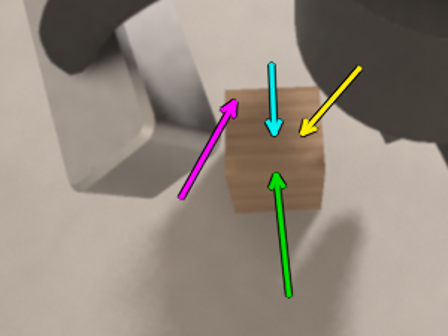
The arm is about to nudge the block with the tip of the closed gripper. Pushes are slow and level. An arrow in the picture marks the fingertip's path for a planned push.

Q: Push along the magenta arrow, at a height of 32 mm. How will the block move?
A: It slides, and turns clockwise by about 20° (seen from above).
